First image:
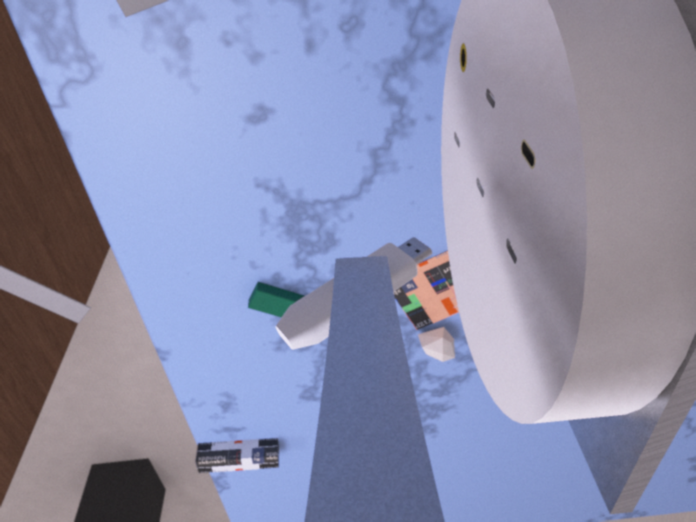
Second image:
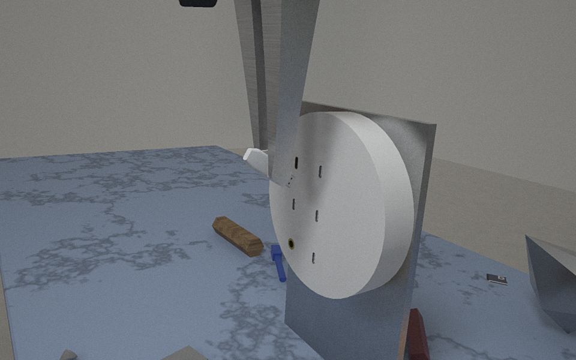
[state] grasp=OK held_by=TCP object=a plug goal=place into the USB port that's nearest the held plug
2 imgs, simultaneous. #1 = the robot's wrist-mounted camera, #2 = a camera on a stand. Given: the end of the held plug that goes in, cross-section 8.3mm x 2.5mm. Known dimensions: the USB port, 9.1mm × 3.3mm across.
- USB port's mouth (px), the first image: x=511, y=251
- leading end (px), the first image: x=422, y=245
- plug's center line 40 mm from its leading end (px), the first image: x=303, y=324
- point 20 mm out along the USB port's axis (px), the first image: x=437, y=257
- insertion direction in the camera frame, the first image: [1.00, -0.09, 0.03]
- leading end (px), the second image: x=292, y=182
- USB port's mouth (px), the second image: x=320, y=171
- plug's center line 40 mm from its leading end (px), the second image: x=253, y=158
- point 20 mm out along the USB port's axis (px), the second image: x=296, y=174
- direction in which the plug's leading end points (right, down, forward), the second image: [0.59, 0.37, 0.72]
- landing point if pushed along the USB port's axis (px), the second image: x=319, y=179
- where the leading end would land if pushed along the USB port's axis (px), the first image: x=505, y=237

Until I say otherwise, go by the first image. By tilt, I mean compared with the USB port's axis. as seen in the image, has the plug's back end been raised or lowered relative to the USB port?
it's been lowered.

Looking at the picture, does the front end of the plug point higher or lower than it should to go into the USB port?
higher

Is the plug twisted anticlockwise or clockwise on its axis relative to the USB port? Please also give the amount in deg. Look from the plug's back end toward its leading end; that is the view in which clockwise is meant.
clockwise, 1°

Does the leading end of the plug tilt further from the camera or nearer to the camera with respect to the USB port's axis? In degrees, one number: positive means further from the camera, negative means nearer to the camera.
19

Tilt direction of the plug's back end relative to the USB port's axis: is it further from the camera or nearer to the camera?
nearer

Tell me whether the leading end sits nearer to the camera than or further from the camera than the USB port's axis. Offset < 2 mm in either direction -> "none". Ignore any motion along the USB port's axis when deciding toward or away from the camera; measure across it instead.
further

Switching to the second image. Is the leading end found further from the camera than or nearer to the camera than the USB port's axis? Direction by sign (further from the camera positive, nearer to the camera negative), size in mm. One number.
2.0
